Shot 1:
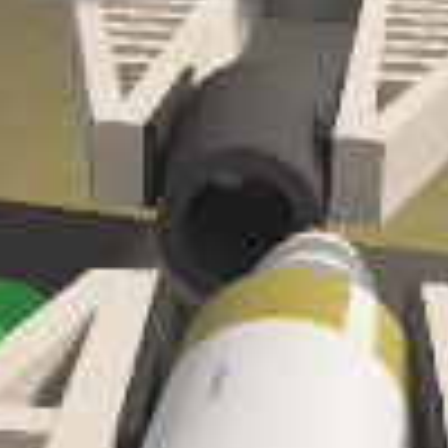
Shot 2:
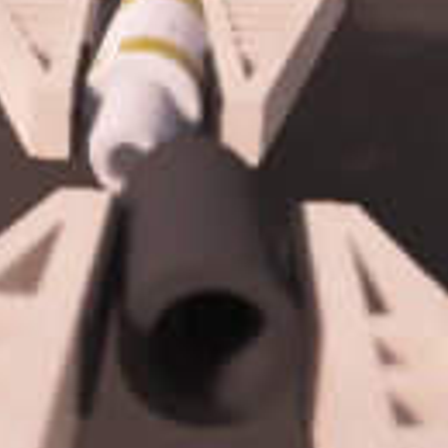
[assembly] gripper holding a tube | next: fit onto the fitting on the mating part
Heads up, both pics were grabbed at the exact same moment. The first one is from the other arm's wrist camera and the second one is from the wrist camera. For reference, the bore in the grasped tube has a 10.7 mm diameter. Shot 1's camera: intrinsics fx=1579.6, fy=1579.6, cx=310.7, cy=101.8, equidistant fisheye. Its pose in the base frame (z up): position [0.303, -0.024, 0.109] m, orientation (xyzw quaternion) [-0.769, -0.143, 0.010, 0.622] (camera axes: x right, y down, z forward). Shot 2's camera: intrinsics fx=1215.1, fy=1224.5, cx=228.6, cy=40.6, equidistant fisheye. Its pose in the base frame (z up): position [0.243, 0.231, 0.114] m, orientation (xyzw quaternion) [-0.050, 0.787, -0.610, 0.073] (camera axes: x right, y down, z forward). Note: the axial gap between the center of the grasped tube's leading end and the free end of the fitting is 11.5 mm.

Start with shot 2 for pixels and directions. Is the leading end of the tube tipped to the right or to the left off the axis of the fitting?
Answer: left
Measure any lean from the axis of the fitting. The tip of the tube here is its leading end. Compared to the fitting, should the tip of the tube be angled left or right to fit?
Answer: Right.
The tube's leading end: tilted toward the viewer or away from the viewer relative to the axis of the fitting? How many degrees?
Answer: away, 1 degree
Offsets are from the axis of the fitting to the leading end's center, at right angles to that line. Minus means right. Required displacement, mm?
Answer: 7.9 mm
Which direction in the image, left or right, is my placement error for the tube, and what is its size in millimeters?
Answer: Right, 7.9 mm
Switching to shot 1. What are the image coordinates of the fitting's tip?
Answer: [316, 276]
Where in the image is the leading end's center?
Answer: [239, 228]
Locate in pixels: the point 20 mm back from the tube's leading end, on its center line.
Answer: [246, 165]
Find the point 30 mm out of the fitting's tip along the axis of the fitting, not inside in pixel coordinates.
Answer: [337, 176]
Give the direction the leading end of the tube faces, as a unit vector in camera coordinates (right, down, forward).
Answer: [0.01, 0.25, -0.97]
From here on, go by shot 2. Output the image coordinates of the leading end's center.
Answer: [190, 202]
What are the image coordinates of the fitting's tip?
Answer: [126, 163]
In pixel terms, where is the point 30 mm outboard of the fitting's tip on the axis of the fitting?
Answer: [101, 264]
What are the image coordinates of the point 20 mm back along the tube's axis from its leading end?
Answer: [200, 275]
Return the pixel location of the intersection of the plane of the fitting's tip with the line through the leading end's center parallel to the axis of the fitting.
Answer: [193, 168]
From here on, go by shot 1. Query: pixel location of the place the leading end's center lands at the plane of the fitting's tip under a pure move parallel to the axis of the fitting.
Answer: [223, 271]
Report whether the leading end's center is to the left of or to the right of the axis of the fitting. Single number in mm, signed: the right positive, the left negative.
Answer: -7.7
